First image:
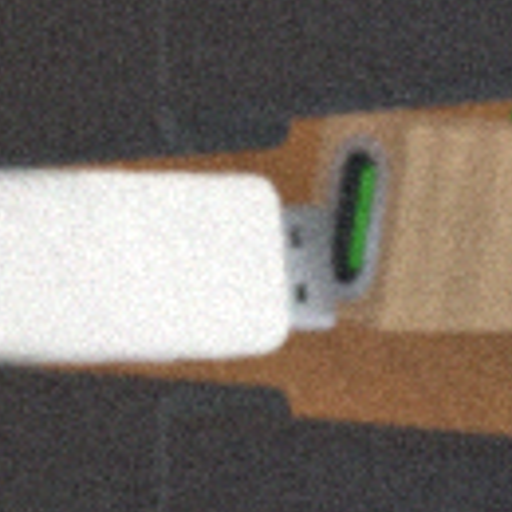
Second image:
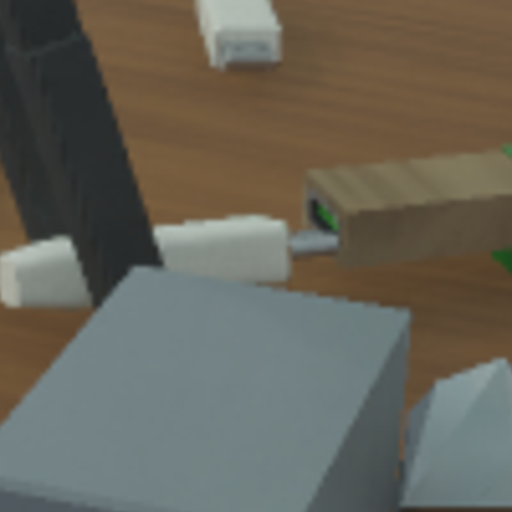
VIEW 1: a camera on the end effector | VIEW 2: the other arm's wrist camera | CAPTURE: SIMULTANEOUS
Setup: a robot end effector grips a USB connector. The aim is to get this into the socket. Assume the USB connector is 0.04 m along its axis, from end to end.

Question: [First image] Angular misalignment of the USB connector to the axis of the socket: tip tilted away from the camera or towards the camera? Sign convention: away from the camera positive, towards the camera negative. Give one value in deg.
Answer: 0
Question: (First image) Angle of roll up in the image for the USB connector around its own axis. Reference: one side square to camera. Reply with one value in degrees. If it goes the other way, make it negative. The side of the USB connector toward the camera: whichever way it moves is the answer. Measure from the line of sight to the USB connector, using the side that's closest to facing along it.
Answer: +7
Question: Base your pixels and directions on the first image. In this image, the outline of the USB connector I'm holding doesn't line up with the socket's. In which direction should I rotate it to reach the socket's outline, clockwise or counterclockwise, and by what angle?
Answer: Clockwise, 18°.
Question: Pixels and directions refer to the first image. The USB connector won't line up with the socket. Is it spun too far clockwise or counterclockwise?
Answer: It's spun 18° too far counterclockwise.
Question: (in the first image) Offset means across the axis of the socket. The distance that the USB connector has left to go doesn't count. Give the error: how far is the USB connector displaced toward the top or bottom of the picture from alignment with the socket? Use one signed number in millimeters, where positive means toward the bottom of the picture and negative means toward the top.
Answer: +3 mm
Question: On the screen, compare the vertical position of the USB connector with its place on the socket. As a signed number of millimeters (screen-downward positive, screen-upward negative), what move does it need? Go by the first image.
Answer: -3 mm
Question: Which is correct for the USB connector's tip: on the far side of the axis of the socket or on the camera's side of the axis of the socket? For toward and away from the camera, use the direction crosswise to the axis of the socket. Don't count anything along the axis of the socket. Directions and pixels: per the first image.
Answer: Far side
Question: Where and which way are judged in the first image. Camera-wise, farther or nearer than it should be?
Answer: Farther
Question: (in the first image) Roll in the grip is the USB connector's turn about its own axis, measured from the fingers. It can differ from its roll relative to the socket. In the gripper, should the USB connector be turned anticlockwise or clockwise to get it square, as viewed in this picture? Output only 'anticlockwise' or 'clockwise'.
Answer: clockwise
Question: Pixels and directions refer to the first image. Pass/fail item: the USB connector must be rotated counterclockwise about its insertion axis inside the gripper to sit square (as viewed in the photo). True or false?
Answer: False
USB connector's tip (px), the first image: [320, 267]
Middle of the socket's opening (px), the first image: [352, 217]
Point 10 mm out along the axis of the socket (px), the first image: [244, 213]
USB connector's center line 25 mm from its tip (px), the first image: [30, 267]
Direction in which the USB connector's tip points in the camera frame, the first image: [0.77, 0.00, 0.64]
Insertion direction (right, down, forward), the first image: [0.77, 0.02, 0.64]
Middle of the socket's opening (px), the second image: [323, 219]
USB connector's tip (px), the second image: [327, 241]
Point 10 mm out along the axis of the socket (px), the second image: [247, 228]
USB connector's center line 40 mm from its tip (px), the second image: [8, 281]
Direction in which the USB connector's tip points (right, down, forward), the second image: [0.90, -0.11, 0.42]
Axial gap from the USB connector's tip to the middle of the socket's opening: 1 mm
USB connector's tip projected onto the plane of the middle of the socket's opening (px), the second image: [333, 240]
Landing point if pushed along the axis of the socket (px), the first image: [330, 267]
